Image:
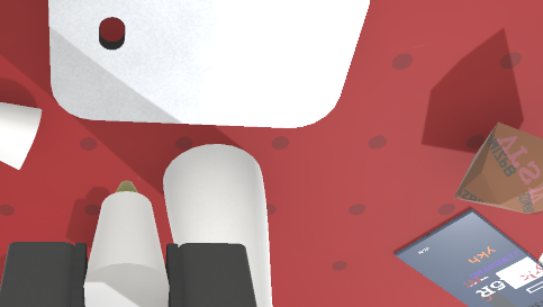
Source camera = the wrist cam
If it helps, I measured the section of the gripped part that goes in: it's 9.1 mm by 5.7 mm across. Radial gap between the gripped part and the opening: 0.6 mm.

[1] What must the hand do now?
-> Twist the gripped part 3° clockwise, as seen from its tail end. Shift the gripped part 4.3 mm left and 3.2 mm to the near side. Then guide it straight in.
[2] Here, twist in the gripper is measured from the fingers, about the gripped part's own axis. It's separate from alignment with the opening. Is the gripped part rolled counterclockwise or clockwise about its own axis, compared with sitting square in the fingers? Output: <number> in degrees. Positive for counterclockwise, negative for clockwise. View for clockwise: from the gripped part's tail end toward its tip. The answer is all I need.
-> 0
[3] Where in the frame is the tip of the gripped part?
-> (126, 187)
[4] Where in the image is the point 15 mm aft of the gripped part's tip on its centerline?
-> (126, 243)
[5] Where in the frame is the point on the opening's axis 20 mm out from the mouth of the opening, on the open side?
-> (110, 74)
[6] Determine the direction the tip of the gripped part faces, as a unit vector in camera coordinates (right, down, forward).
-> [0.02, -0.61, 0.79]
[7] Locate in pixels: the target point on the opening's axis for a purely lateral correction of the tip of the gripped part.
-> (106, 176)
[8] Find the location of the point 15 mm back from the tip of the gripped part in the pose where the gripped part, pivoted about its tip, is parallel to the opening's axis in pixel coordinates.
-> (126, 243)
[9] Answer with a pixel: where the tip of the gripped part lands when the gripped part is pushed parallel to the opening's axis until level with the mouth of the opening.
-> (127, 43)
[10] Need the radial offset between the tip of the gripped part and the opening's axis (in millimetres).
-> 5.4
